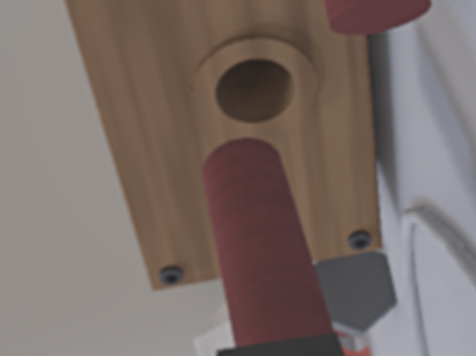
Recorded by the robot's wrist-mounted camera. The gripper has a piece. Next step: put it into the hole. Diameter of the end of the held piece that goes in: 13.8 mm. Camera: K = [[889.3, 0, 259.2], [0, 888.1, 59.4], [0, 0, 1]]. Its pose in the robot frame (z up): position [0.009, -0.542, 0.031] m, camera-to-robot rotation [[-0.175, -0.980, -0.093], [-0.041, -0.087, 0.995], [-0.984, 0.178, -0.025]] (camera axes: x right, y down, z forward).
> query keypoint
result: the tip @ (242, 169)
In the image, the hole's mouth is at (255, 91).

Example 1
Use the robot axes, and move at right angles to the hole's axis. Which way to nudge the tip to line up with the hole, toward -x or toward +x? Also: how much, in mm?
3.5 mm -x
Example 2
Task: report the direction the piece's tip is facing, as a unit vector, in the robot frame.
[0.49, 0.87, 0.06]
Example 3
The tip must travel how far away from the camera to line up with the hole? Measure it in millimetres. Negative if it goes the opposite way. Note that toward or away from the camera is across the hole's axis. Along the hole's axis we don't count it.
+4.0
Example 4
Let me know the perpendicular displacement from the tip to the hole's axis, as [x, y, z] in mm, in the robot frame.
[-3.5, 2.0, -4.9]
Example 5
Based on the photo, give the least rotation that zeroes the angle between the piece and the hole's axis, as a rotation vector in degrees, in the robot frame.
[-3, 2, 0]
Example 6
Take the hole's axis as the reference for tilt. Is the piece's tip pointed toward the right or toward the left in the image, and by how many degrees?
Toward the left, 3°
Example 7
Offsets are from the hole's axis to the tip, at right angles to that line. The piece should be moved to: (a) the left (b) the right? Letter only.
b
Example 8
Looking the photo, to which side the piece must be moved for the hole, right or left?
Right
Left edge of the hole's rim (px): (215, 98)
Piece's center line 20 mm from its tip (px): (263, 254)
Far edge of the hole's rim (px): (260, 122)
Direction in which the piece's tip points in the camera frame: [-0.18, -0.55, 0.82]
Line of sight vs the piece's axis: 42°
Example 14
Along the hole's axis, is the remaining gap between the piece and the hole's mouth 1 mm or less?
No
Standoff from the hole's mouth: 26.5 mm
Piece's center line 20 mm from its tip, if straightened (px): (256, 255)
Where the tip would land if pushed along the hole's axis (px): (227, 79)
